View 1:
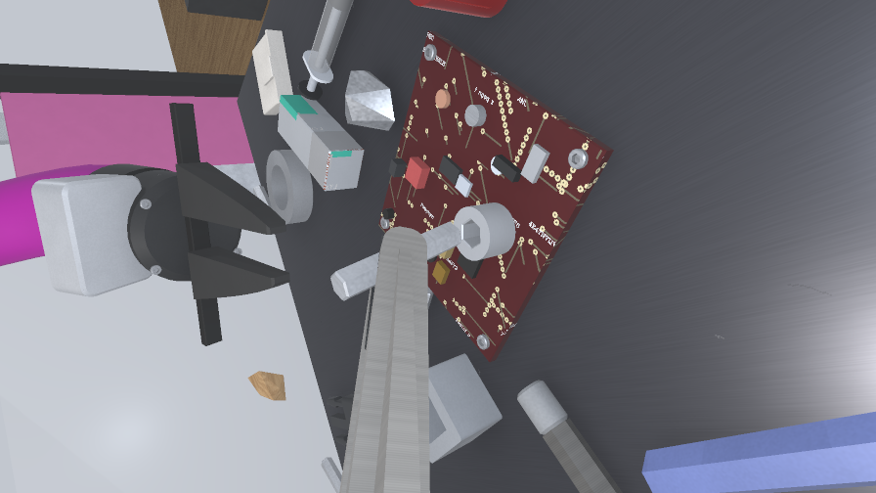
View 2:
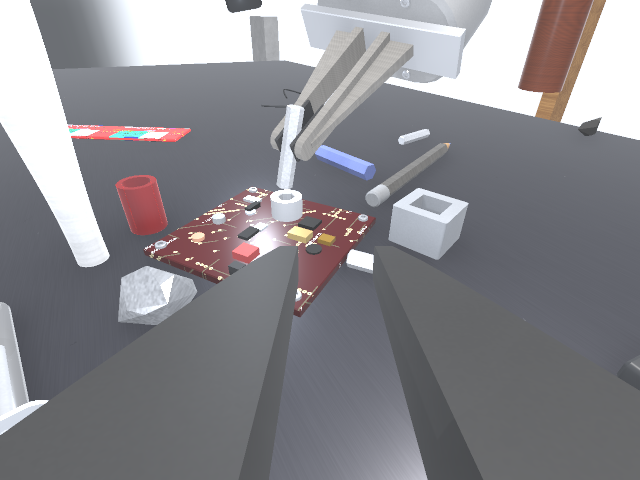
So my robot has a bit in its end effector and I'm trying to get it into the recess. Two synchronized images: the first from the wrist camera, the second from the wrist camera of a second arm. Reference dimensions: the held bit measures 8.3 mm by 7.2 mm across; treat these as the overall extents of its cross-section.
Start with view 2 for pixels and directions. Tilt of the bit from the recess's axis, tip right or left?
Left

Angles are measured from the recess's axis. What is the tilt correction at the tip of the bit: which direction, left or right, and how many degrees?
Right, 10°

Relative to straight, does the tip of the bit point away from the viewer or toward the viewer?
toward

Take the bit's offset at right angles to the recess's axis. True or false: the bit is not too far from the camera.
True

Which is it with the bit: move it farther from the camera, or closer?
Move it farther from the camera, 1.2 mm.
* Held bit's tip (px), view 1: [453, 233]
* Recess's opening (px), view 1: [470, 233]
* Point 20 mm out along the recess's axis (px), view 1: [417, 244]
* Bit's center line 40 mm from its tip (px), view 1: [339, 286]
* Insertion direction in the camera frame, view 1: [0.79, -0.17, 0.60]
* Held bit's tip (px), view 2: [284, 187]
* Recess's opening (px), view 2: [286, 196]
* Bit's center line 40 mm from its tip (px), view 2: [295, 107]
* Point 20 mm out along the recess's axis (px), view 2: [284, 159]
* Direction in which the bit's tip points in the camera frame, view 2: [-0.19, 0.86, 0.48]
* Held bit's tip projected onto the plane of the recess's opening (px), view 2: [284, 197]
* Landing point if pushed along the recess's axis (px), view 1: [467, 231]

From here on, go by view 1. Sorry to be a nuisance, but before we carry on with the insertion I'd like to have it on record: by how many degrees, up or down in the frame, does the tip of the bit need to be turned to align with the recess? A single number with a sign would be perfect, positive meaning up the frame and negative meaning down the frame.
-11°

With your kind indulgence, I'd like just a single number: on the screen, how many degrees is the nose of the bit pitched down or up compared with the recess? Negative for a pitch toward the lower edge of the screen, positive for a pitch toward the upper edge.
+11°
